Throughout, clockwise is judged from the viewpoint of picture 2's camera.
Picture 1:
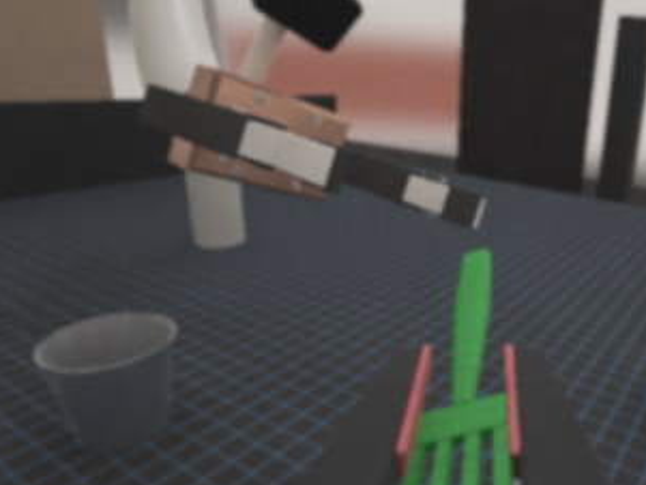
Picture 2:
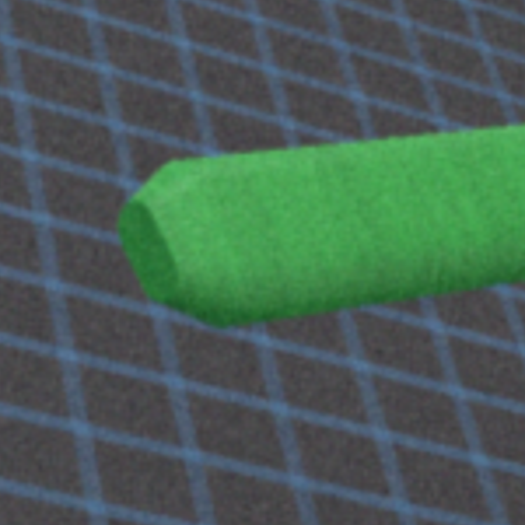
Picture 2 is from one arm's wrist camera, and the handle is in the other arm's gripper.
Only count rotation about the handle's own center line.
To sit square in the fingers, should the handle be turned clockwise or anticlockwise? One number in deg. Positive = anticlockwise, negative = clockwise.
16
